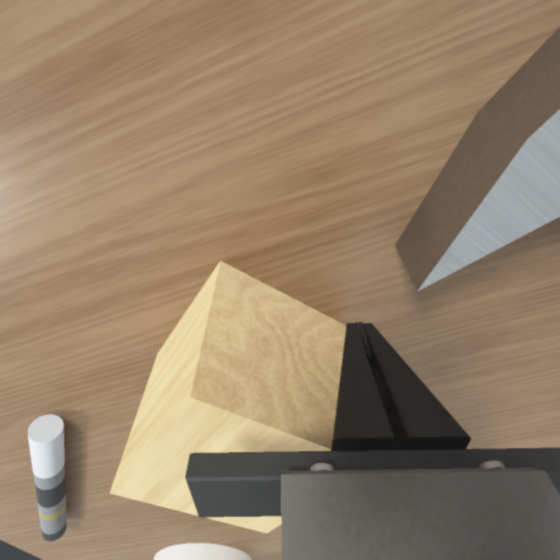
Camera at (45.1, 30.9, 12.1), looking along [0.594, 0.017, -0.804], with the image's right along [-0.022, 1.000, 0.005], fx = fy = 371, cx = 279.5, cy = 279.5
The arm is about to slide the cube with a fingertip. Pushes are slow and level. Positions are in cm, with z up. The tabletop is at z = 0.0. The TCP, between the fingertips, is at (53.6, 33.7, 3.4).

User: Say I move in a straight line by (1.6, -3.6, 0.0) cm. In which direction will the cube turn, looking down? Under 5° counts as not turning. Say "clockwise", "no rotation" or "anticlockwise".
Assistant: anticlockwise

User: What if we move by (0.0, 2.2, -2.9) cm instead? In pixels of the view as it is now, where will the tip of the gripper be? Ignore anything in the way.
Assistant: (401, 278)

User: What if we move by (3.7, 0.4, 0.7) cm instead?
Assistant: (357, 414)

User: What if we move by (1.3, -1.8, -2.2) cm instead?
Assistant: (297, 315)
